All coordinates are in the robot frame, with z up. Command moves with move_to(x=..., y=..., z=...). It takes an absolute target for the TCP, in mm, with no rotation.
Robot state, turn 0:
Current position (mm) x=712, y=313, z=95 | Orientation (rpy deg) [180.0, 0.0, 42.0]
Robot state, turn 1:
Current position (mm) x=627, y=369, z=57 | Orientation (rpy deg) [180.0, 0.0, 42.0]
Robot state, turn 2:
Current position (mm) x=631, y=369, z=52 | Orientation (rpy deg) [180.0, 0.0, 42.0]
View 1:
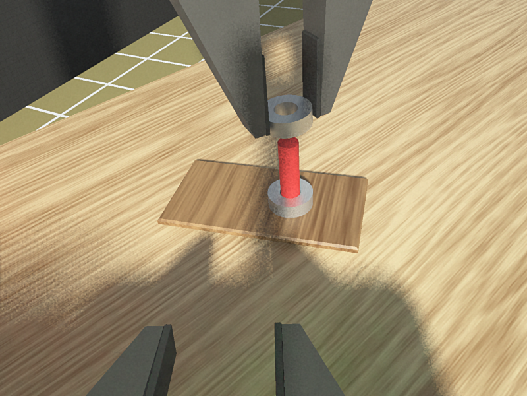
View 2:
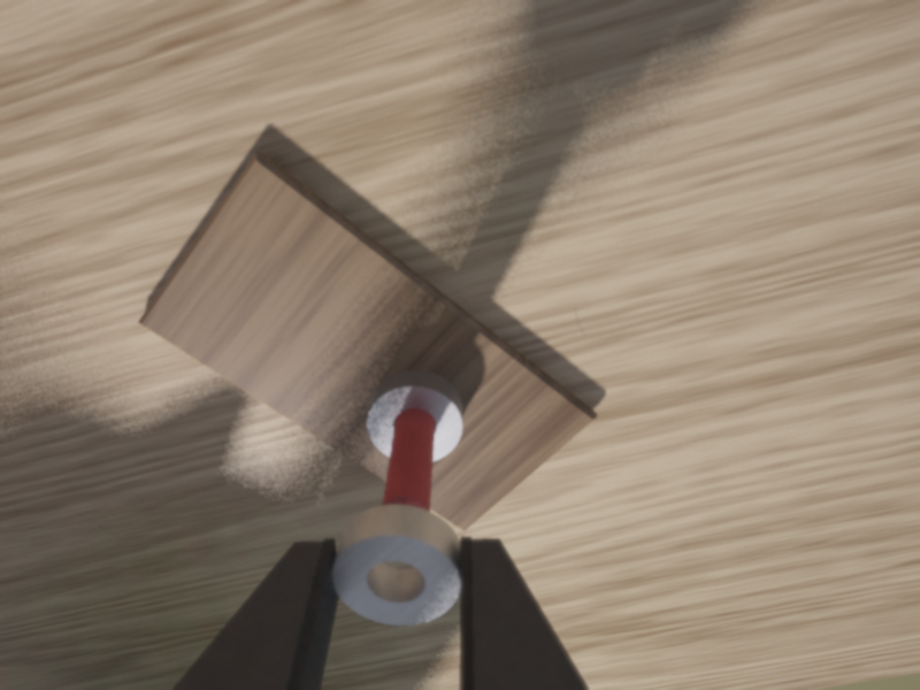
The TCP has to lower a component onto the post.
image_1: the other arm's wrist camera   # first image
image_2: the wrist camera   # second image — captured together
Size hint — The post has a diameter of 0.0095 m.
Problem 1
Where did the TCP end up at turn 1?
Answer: x=627, y=369, z=57

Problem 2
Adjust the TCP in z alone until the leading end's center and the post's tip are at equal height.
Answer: move_to(x=631, y=369, z=43)
